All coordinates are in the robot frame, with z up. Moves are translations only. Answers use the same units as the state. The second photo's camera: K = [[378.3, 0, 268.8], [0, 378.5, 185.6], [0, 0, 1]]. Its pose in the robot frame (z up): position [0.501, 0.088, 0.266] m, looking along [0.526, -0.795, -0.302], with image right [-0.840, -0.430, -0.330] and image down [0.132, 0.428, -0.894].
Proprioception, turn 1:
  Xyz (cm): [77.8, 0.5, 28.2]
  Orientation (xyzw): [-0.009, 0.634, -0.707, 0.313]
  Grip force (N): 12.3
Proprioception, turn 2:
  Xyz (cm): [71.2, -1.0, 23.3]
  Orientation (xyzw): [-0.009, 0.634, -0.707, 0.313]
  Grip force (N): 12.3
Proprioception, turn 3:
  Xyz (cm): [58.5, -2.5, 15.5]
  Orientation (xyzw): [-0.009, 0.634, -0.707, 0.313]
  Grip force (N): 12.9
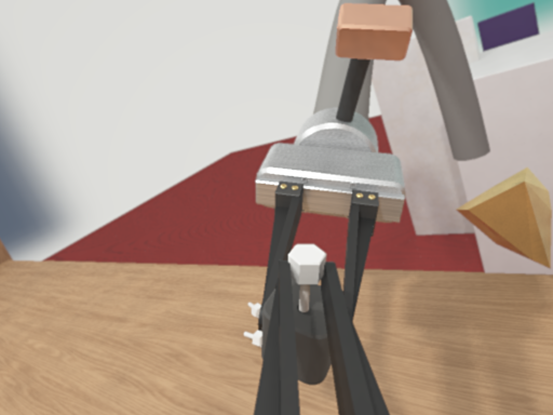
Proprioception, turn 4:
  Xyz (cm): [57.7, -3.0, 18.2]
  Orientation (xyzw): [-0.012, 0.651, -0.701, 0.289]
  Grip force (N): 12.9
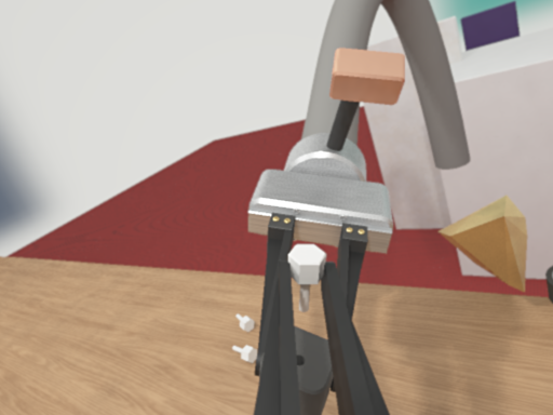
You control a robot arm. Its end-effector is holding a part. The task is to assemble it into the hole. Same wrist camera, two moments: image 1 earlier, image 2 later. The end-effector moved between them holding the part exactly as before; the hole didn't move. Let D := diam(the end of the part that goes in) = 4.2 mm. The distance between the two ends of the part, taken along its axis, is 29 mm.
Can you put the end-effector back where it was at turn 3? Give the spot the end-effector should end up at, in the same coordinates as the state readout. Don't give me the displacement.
[58.5, -2.5, 15.5]

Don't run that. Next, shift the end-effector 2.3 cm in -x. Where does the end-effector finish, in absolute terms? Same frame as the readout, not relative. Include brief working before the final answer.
Now at [57.7, -3.0, 18.2]
Move by [-2.3, 0.0, 0.0]
x: 57.7 - 2.3 = 55.4
y: -3.0 + 0.0 = -3.0
z: 18.2 + 0.0 = 18.2
So: [55.4, -3.0, 18.2]
